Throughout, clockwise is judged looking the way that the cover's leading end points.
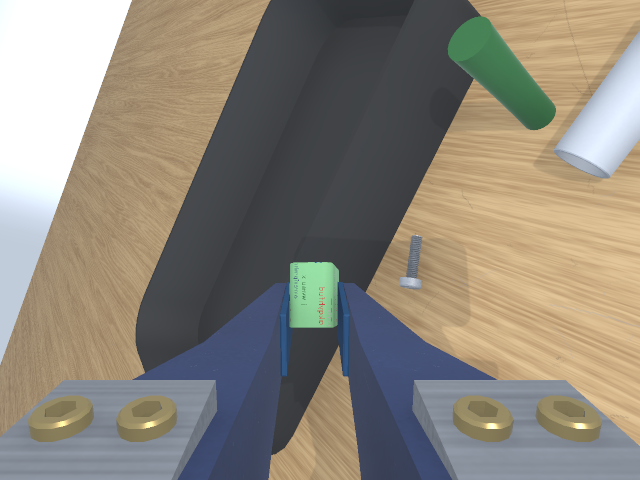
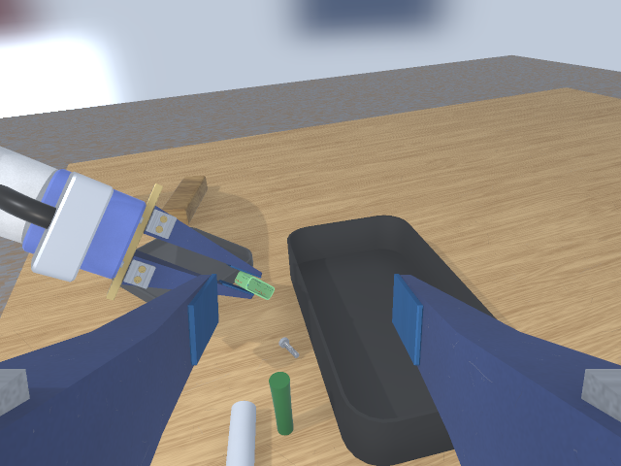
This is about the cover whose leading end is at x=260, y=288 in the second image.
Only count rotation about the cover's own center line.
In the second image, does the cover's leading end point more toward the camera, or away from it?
toward
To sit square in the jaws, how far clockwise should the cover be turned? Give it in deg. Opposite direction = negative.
7
